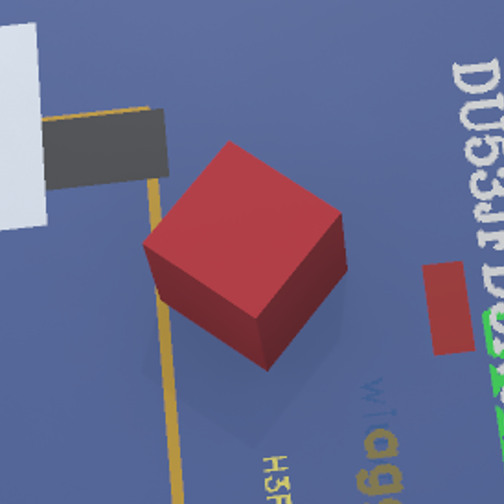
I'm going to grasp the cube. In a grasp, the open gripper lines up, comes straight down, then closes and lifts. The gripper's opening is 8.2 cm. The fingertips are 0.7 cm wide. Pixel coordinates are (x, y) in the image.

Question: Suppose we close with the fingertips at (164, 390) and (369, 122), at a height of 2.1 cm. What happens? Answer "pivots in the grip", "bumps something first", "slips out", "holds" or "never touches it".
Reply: holds
